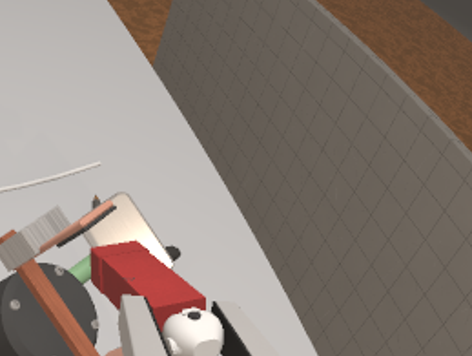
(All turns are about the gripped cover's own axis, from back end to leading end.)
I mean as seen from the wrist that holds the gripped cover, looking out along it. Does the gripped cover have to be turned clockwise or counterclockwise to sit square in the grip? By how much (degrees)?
clockwise, 10°
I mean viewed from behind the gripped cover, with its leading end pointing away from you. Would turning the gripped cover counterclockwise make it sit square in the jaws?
no
